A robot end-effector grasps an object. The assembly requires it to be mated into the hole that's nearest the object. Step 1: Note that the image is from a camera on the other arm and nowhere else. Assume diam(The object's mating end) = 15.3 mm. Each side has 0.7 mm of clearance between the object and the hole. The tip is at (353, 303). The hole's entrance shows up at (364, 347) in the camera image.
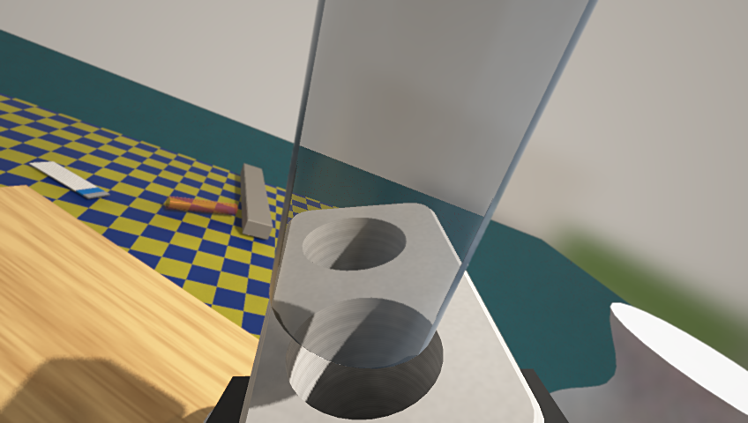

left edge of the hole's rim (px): (285, 355)
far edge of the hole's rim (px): (360, 298)
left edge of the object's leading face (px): (277, 293)
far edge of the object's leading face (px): (352, 257)
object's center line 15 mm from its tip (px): (400, 155)
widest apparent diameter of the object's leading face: 151 px
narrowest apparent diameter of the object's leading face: 107 px
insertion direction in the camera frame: [0.04, 0.90, 0.44]
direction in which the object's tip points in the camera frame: [-0.26, 0.84, 0.48]
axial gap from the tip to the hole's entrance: 8.1 mm
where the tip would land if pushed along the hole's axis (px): (358, 366)
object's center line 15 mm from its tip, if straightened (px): (340, 144)

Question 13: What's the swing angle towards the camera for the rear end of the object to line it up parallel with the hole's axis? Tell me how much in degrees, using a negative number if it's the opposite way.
-6

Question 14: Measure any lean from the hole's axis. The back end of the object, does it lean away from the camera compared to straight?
No

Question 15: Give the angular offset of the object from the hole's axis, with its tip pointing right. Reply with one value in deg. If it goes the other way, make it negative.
-17

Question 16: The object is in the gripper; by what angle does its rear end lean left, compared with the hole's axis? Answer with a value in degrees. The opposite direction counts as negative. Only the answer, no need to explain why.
-17

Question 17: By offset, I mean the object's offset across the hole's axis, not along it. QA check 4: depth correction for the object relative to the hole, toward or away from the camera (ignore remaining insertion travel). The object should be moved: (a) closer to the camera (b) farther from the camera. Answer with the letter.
b

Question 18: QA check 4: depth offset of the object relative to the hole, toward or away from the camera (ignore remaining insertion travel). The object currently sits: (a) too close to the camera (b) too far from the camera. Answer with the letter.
a
